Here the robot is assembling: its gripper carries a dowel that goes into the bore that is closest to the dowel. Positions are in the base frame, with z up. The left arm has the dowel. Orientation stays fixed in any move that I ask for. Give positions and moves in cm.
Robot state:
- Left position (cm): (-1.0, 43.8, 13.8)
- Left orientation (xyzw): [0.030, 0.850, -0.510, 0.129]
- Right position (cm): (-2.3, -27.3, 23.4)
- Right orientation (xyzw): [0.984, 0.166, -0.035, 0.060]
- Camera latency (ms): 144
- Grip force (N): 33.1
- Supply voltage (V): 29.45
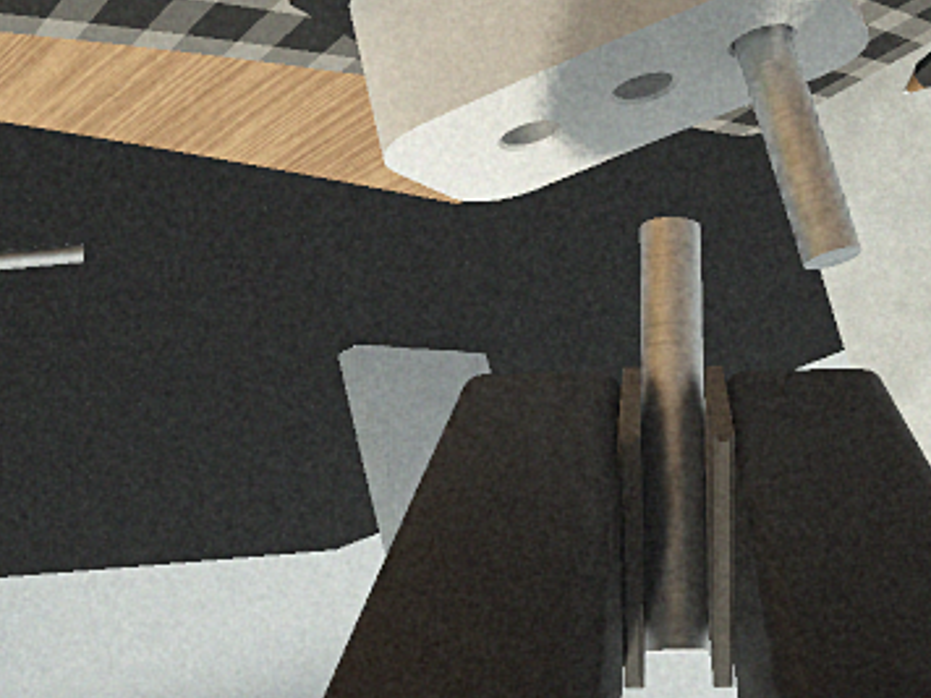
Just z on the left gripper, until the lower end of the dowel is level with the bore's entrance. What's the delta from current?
(0.0, 0.0, -1.4)
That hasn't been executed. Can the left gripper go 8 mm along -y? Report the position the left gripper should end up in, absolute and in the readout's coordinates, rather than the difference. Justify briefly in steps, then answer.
Now at (-1.0, 43.8, 13.8)
Move by (0.0, -0.8, 0.0)
x: -1.0 + 0.0 = -1.0
y: 43.8 - 0.8 = 43.0
z: 13.8 + 0.0 = 13.8
=> (-1.0, 43.0, 13.8)
